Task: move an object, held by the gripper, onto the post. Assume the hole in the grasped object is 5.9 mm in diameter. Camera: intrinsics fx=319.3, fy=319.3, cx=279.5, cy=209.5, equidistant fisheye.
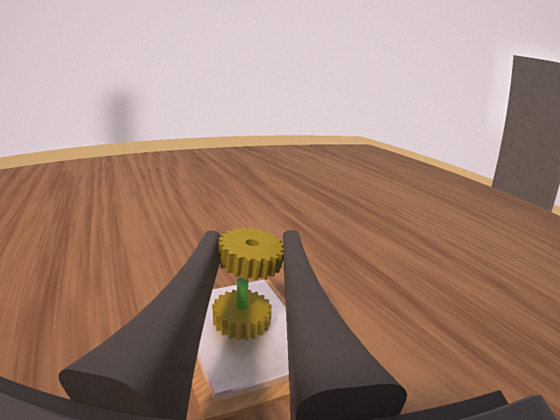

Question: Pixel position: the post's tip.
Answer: (242, 280)
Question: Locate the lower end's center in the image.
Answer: (249, 261)
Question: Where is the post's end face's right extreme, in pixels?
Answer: (248, 280)
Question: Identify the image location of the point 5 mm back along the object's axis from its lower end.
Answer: (250, 251)
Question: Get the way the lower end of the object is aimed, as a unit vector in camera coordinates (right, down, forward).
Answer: [-0.17, 0.91, 0.38]
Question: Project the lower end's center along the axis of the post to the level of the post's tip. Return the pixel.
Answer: (248, 279)
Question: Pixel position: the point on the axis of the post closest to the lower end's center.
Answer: (243, 261)
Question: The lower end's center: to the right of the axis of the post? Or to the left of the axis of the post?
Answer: right
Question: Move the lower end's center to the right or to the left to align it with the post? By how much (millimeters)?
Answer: left, 2.9 mm
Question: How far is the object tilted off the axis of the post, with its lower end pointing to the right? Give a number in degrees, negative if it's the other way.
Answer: -5.1
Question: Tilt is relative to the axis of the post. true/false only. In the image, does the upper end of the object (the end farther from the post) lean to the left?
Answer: false
